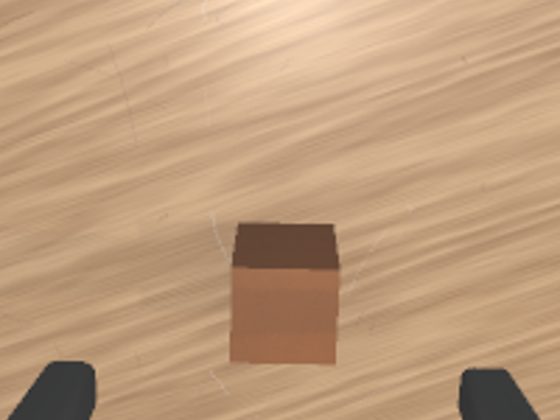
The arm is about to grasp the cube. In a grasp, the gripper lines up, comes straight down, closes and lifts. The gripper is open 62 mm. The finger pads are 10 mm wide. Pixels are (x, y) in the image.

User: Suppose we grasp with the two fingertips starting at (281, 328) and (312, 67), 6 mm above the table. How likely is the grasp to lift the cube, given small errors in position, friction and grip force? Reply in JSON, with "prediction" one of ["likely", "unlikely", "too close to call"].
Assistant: {"prediction": "too close to call"}
